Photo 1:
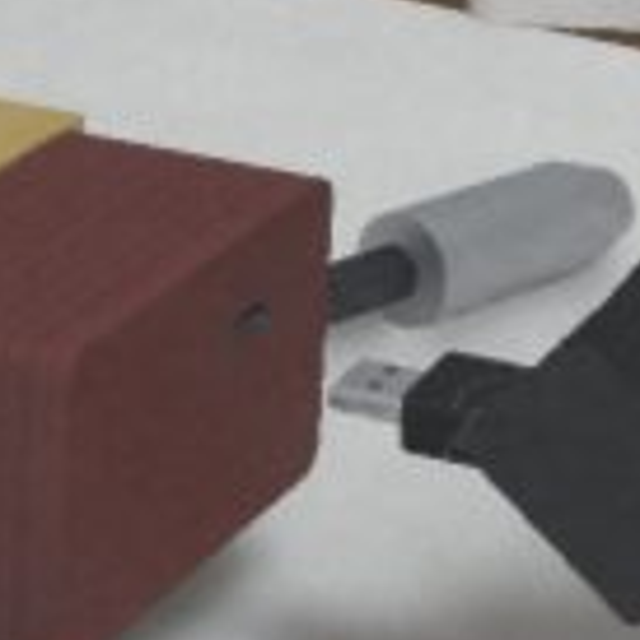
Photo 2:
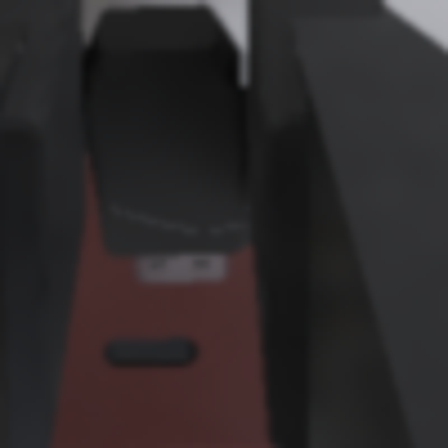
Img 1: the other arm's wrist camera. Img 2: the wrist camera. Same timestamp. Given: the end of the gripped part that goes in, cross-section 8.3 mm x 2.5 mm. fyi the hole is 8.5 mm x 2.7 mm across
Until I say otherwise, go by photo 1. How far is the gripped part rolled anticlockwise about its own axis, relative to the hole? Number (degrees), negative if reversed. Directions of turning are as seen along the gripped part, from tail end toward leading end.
1
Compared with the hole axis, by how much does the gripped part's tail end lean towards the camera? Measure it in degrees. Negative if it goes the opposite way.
-2
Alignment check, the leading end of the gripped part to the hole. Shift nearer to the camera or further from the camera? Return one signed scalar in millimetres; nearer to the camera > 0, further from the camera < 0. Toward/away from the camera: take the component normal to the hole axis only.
-1.5
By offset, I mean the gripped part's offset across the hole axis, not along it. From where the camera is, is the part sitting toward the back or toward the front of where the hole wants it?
front
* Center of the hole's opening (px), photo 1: (251, 321)
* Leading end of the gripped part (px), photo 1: (345, 383)
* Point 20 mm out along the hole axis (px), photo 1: (471, 368)
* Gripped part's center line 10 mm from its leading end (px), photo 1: (457, 407)
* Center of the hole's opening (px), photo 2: (151, 351)
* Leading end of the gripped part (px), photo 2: (181, 269)
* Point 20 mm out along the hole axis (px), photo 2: (144, 238)
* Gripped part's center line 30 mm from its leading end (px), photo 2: (161, 67)
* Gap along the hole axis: 10.0 mm
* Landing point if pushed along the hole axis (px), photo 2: (183, 324)
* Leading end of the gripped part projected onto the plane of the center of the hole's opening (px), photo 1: (236, 359)
